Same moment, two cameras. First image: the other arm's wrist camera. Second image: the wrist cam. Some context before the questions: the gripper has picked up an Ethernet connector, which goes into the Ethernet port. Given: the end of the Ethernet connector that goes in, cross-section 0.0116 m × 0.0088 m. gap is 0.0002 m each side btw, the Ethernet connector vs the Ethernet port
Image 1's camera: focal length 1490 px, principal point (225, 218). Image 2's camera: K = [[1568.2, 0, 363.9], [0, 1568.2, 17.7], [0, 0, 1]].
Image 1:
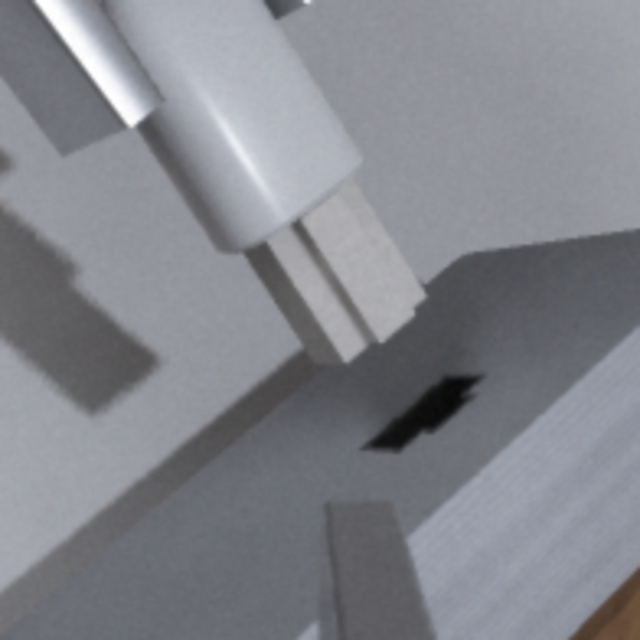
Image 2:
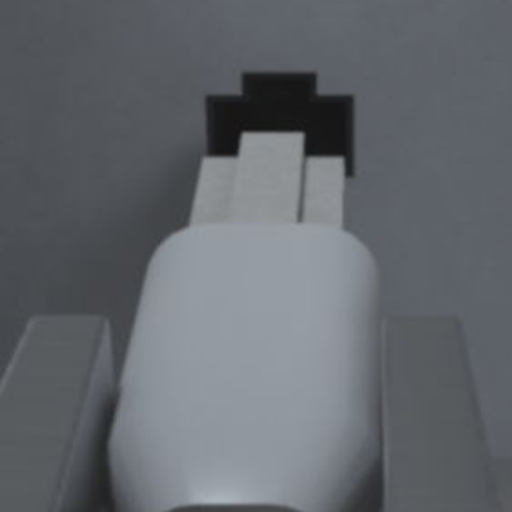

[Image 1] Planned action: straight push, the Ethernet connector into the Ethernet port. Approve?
Yes. It's lined up and straight, so push it straight in.
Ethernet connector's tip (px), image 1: (371, 331)
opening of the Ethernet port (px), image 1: (423, 412)
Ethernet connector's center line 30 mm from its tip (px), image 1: (211, 83)
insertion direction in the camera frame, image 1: [0.54, 0.83, 0.15]
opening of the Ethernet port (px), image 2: (280, 136)
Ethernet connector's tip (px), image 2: (274, 191)
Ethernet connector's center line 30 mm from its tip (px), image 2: (250, 410)
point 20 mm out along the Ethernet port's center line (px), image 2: (267, 252)
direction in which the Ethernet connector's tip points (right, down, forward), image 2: [0.00, -0.38, 0.92]
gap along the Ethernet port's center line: 10 mm
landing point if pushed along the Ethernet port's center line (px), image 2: (280, 136)
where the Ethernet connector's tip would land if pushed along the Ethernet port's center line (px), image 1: (423, 412)
